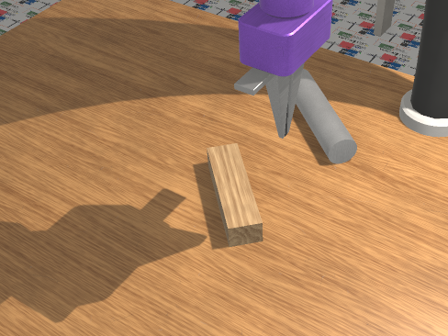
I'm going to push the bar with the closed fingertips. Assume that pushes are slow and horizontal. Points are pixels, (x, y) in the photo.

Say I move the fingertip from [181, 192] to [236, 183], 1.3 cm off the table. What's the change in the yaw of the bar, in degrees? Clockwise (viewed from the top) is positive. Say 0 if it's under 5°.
25
